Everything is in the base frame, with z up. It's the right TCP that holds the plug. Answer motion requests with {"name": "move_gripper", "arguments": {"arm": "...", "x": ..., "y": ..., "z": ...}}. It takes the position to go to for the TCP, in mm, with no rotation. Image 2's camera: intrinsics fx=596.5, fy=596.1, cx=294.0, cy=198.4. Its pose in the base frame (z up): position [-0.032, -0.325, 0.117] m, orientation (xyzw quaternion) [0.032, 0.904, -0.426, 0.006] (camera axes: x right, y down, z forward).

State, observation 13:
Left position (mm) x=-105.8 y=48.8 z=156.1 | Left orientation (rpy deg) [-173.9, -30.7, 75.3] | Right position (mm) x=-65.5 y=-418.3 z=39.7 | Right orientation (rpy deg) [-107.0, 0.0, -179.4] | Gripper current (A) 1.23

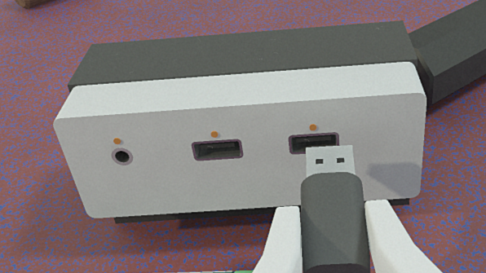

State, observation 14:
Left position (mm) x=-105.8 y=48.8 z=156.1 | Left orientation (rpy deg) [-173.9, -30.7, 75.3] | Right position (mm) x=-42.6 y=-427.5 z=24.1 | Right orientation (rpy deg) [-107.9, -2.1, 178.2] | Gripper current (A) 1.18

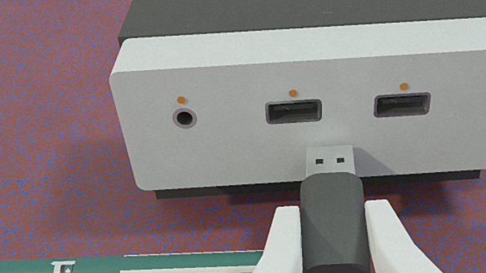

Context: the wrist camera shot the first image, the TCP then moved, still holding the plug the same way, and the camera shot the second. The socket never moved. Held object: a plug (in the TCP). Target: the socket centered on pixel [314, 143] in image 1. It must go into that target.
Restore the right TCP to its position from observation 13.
{"name": "move_gripper", "arguments": {"arm": "right", "x": -65.5, "y": -418.3, "z": 39.7}}
